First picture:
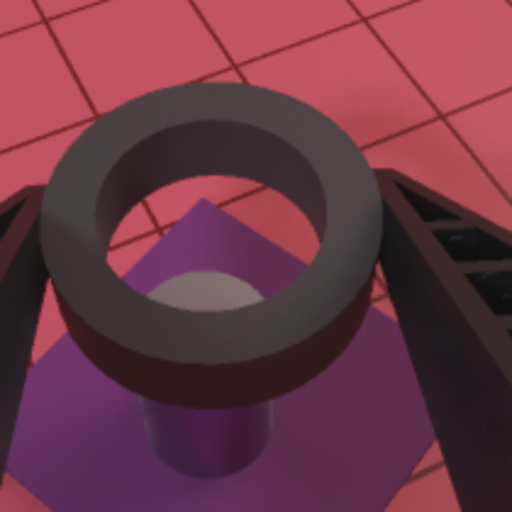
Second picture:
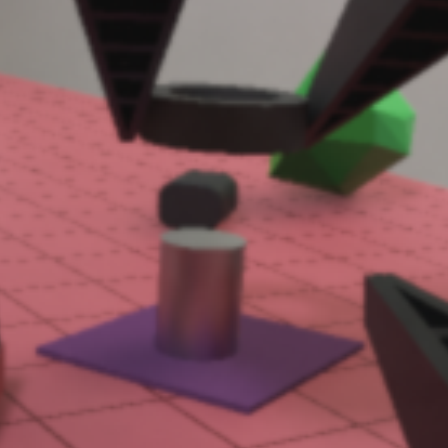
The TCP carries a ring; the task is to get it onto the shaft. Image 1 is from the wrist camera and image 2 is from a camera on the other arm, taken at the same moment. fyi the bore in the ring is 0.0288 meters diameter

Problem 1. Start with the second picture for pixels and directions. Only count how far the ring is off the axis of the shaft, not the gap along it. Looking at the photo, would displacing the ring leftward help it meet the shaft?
Yes
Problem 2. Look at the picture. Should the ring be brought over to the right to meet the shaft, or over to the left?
left
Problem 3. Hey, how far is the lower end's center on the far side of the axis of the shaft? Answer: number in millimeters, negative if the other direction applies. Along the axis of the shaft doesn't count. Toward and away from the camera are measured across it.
-4.1
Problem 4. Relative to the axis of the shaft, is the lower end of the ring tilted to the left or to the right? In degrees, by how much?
0°
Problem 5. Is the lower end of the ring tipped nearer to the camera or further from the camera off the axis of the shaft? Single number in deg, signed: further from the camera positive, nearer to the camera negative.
1
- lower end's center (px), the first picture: [214, 262]
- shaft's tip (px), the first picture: [203, 332]
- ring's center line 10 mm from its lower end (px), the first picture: [211, 219]
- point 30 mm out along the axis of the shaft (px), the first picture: [195, 220]
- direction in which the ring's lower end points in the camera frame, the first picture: [0.03, 0.60, 0.80]
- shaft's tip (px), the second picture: [203, 238]
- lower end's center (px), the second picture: [221, 141]
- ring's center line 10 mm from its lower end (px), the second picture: [223, 101]
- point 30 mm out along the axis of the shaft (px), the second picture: [210, 124]
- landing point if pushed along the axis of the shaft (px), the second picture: [214, 243]
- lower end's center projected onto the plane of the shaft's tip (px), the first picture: [218, 358]
